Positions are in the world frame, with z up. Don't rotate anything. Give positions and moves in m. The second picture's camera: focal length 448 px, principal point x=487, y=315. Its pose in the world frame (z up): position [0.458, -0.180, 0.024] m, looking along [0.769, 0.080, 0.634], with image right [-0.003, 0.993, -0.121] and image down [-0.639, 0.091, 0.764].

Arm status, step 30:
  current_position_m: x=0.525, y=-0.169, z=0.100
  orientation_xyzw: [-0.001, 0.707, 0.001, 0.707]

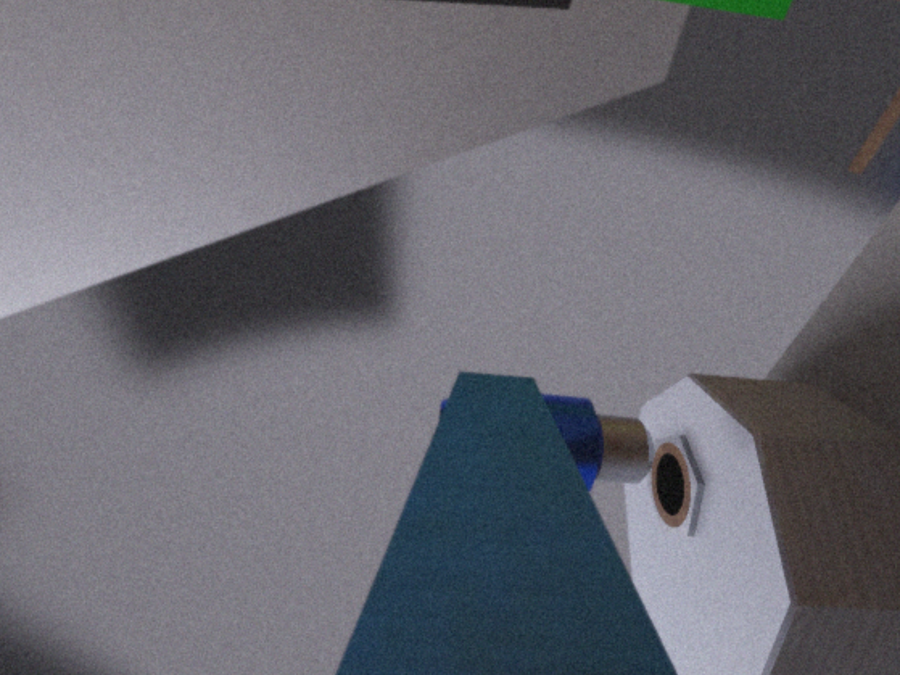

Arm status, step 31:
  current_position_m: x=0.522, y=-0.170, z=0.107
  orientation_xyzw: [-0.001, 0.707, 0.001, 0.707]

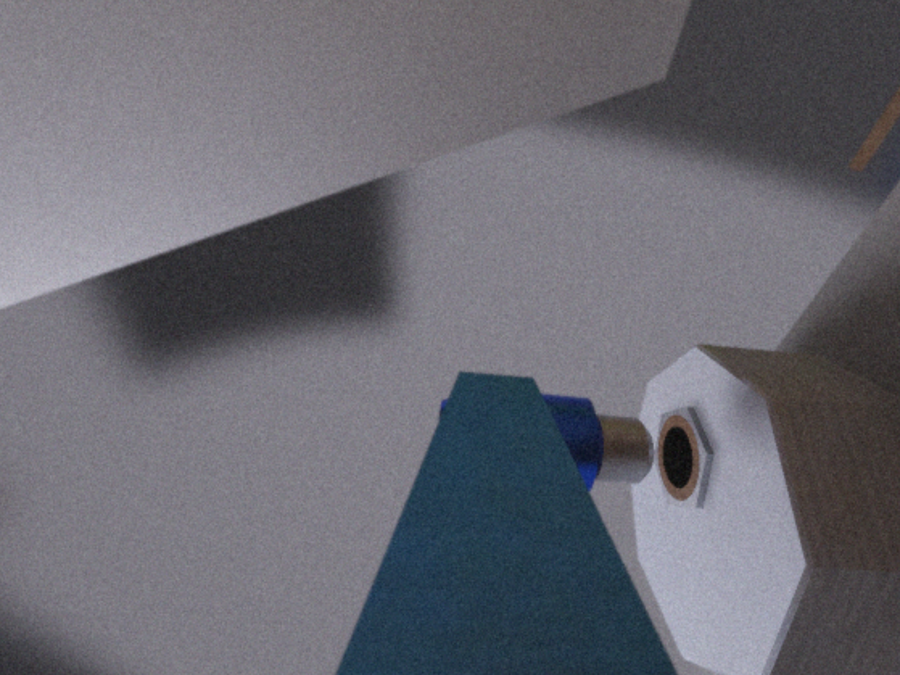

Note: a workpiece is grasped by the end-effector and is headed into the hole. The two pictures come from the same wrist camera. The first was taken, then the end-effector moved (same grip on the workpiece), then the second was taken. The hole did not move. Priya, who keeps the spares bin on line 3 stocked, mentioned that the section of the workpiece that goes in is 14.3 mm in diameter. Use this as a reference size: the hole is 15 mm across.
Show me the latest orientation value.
[-0.001, 0.707, 0.001, 0.707]
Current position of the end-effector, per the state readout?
x=0.522, y=-0.170, z=0.107
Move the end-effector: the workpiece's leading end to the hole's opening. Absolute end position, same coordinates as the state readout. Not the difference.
x=0.527, y=-0.157, z=0.116
